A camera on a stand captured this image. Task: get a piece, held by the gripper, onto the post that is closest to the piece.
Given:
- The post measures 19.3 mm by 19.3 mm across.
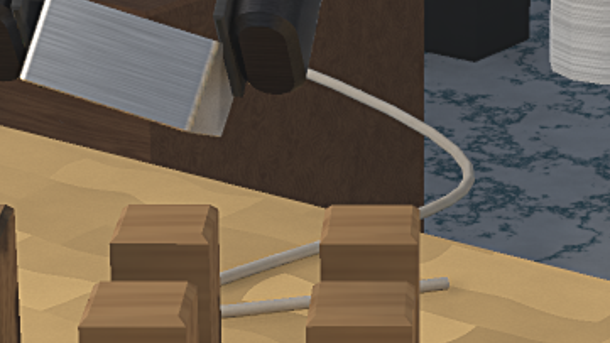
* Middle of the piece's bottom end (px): [123, 109]
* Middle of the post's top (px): [138, 298]
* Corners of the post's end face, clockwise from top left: [100, 281], [187, 281], [178, 315], [87, 315]
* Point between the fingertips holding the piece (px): [128, 54]
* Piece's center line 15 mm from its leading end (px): [149, 29]
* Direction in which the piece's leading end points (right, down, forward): [-0.30, 0.95, -0.05]
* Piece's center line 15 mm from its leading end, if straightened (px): [120, 29]
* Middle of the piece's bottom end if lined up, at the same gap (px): [131, 108]
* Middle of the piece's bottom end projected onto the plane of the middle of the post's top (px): [130, 299]
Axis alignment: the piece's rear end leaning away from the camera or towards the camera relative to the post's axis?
Away
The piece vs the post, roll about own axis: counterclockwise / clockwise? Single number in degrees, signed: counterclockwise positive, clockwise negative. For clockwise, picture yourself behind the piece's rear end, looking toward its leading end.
-8
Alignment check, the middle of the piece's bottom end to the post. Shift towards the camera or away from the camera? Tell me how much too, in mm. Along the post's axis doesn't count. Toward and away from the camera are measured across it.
0 mm
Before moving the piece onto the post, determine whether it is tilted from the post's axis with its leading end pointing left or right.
Left
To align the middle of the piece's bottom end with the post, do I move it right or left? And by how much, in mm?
Right, 2 mm
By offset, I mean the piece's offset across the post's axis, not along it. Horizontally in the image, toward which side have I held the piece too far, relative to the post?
The left.
